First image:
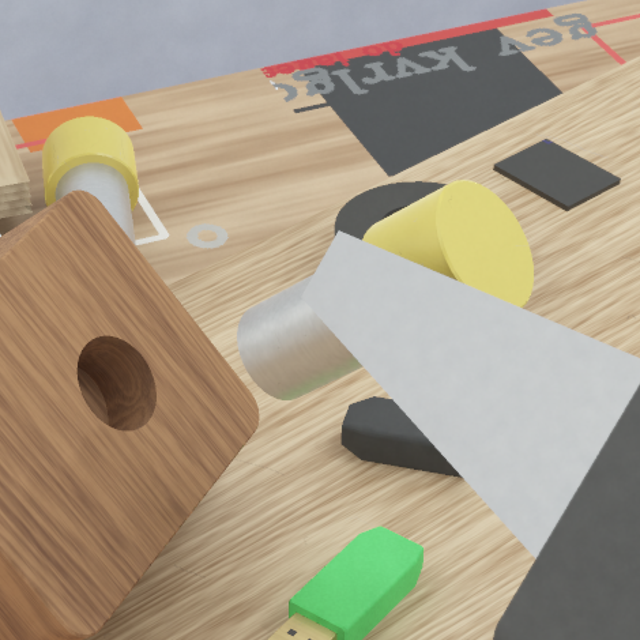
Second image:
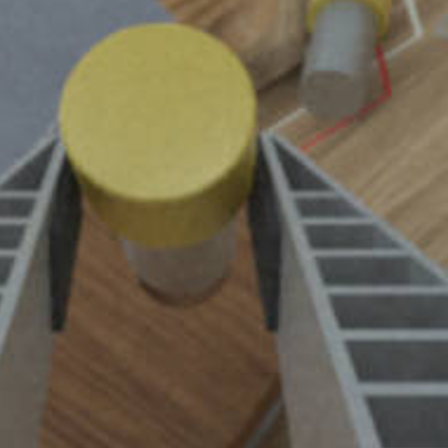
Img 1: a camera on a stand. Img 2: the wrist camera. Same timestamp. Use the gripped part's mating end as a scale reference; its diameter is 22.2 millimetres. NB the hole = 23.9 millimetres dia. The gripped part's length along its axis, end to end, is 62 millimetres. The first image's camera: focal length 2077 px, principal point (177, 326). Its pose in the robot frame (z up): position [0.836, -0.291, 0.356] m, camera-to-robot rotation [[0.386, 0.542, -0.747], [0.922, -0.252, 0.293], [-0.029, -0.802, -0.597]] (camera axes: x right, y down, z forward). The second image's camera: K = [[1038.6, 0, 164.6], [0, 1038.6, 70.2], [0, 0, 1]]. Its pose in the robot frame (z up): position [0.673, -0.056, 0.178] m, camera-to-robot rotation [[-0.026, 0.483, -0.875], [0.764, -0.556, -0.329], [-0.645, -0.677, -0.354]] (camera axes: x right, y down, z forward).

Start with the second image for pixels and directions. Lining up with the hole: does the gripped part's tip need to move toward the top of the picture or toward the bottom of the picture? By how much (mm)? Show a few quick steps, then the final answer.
Tip at (180, 238), hole at (182, 260)
Gap along the axis ≈ 51.7 mm
Pushed straight in, it lands at (196, 300)
Its miss has a component of 40.4 px toward the bottom of the picture
Scale that way ≈ 4.04 px/mm
Offset = 40.4 / 4.04 = 10.0 mm
So: 10.0 mm up
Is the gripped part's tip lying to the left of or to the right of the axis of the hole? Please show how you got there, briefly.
Tip at (180, 238), hole at (182, 260)
Gap along the axis ≈ 51.7 mm
Pushed straight in, it lands at (196, 300)
Its miss has a component of 13.7 px to the right
Scale that way ≈ 4.08 px/mm
Offset = 13.7 / 4.08 = 3.4 mm
So: right
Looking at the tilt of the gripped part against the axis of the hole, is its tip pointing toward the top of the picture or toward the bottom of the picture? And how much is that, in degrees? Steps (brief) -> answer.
Tip at (180, 238)
50 mm back along its center line: (162, 139)
If it were straight, that would be at (156, 145)
The difference has a component of 5.5 px toward the top of the picture
At about 6.02 px/mm, that's 5.5 / 6.02 = 0.9 mm
Its tail end leans asin(0.9 / 50) = 1° that way, so its tip points toward the bottom of the picture
So: 1 degree down
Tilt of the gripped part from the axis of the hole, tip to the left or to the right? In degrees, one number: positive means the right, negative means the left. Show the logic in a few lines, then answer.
Tip at (180, 238)
50 mm back along its center line: (162, 139)
If it were straight, that would be at (156, 145)
The difference has a component of 6.1 px to the right
At about 6.44 px/mm, that's 6.1 / 6.44 = 0.9 mm
Its tail end leans asin(0.9 / 50) = 1° that way, so its tip points to the left
So: -1
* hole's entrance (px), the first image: (117, 383)
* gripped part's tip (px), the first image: (274, 352)
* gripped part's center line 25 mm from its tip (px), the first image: (356, 311)
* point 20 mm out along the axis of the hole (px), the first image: (170, 355)
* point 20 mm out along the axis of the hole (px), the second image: (176, 236)
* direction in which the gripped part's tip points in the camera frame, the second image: [0.07, 0.45, 0.89]
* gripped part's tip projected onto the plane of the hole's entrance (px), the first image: (128, 425)
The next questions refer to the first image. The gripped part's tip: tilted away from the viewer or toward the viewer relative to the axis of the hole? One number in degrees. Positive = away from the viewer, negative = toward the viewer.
-1
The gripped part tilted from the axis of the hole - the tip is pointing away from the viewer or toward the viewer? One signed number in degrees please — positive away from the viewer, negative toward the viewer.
-1
